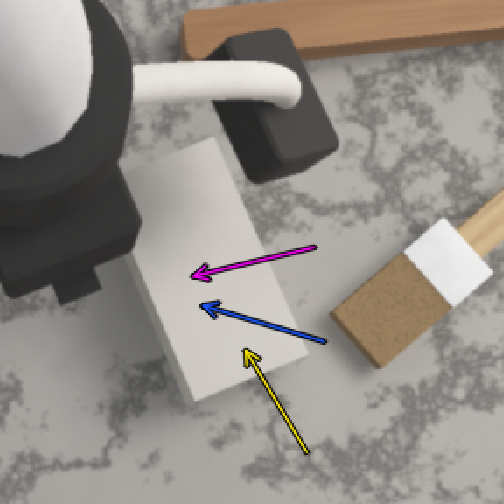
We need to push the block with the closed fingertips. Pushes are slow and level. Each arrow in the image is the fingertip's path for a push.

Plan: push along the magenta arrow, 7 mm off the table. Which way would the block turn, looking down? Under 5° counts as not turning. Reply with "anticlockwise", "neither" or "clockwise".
neither
